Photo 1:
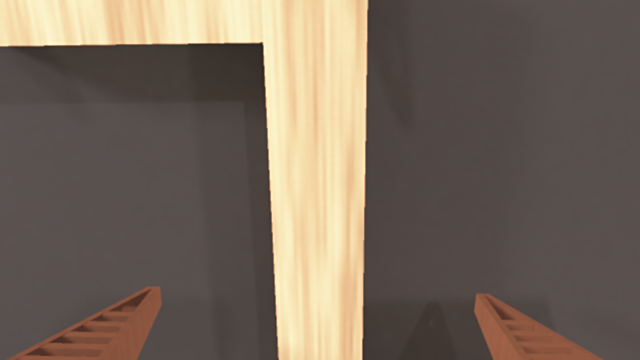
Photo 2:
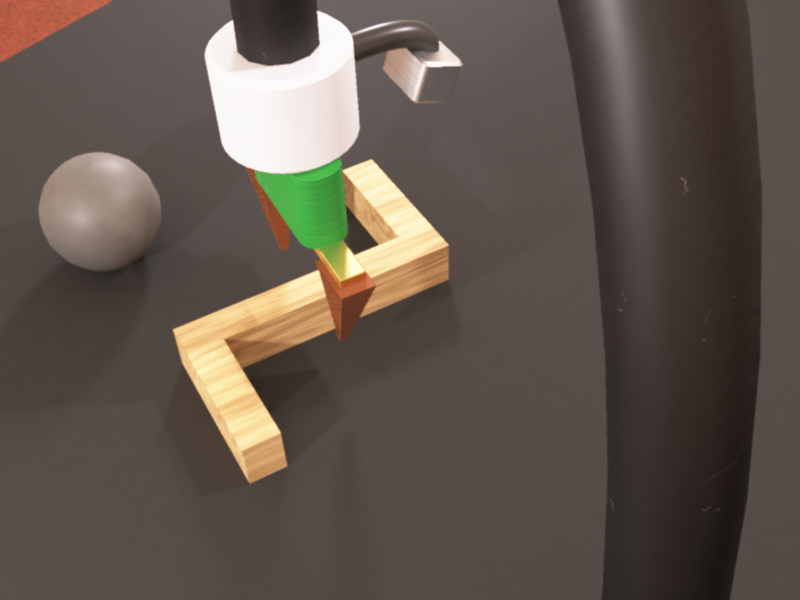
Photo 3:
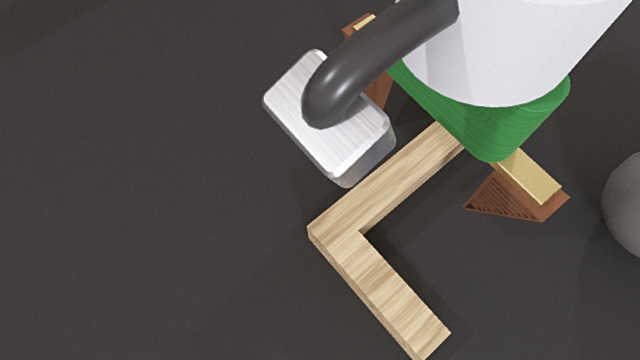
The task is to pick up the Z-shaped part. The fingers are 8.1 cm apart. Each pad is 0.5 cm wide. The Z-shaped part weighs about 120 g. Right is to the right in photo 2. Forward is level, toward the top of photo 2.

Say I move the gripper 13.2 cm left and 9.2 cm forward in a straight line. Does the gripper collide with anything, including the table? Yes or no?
Yes
